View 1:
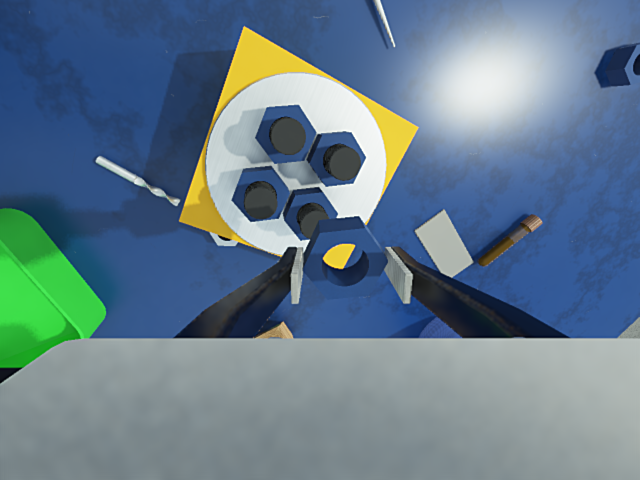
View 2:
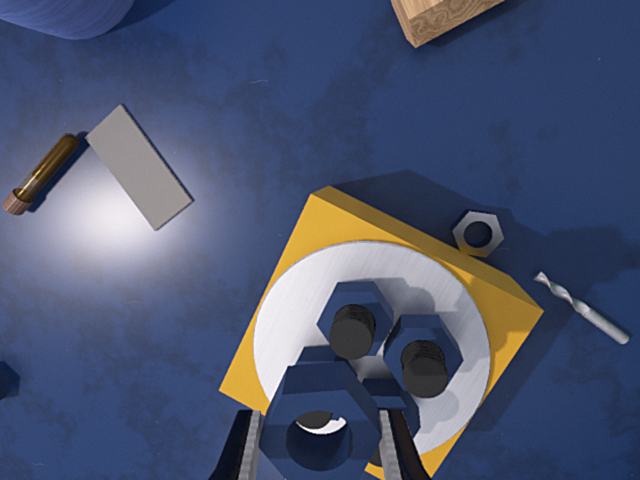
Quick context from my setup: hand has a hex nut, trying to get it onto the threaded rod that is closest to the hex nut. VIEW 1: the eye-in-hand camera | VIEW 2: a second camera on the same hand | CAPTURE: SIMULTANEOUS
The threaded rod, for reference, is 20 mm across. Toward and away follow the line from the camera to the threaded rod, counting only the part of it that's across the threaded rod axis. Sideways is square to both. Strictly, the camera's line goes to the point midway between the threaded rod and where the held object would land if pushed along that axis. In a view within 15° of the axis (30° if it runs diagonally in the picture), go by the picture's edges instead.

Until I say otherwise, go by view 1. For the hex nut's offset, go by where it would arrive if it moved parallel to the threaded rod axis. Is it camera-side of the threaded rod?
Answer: Yes.

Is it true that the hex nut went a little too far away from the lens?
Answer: No

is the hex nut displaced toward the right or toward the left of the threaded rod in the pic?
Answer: toward the right

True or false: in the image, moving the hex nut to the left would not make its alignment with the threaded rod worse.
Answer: True

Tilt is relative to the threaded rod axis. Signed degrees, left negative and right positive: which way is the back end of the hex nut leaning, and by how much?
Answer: -7°

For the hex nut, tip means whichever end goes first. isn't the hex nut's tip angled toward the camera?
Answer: no

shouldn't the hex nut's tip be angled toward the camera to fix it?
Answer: yes

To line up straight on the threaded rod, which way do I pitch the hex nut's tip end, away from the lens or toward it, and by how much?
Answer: Toward the lens, 4°
